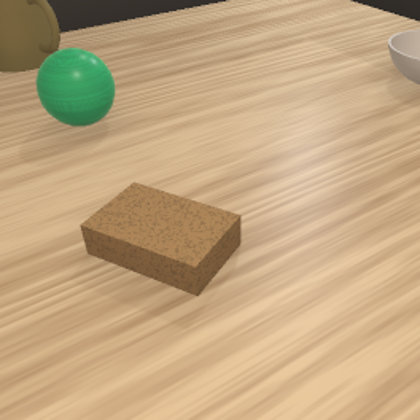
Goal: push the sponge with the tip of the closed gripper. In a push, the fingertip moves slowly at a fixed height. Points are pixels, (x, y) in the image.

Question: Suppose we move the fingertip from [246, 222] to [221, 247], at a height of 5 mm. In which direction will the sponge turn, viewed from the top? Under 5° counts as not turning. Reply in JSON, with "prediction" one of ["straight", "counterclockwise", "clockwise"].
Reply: {"prediction": "clockwise"}
